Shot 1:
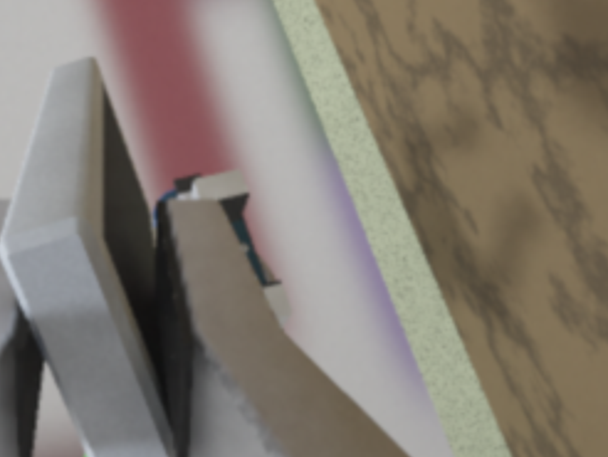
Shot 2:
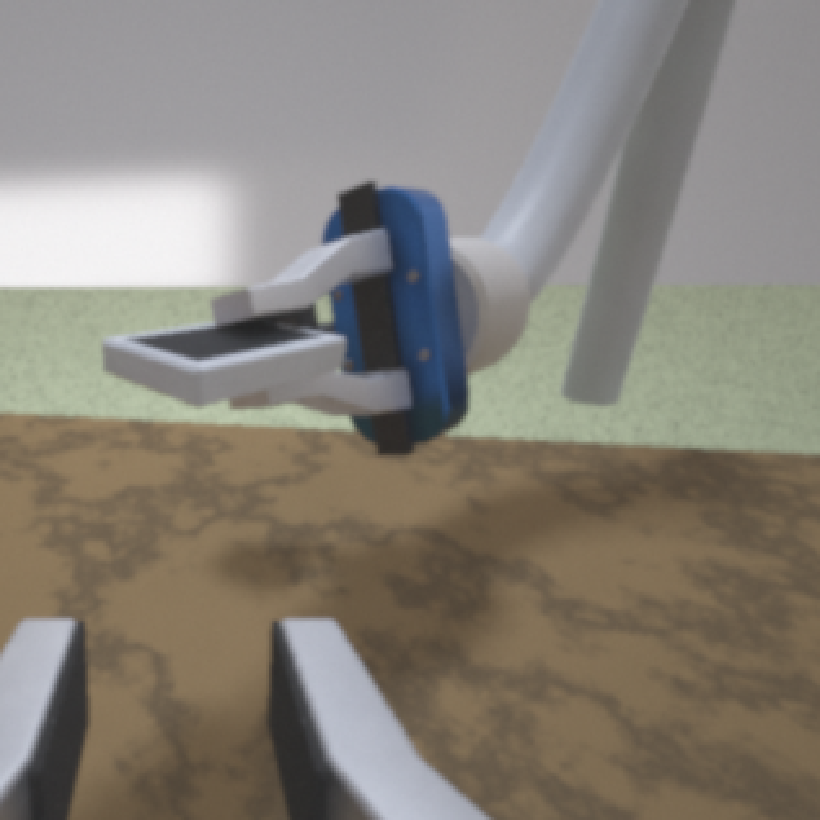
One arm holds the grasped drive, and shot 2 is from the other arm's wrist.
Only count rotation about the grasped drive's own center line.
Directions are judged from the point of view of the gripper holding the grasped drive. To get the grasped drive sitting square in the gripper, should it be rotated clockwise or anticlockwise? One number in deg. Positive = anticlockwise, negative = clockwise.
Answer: -19

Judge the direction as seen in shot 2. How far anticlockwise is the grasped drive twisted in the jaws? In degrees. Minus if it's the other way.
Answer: -19

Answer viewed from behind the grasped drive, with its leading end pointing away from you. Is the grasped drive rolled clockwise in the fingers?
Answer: no

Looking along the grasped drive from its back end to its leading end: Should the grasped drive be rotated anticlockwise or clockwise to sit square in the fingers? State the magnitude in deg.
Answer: 19° clockwise
